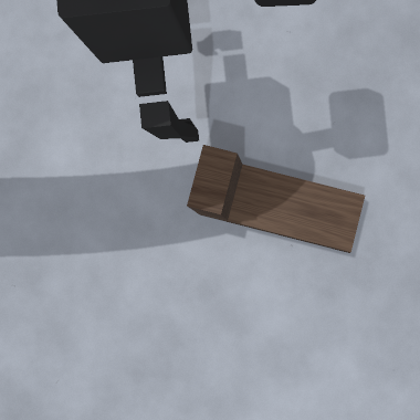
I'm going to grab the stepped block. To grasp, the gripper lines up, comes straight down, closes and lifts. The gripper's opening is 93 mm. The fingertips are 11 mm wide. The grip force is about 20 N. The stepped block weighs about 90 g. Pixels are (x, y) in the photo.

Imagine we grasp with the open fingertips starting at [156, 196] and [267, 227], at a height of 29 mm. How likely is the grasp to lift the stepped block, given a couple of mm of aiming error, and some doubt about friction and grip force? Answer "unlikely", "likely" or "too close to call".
likely
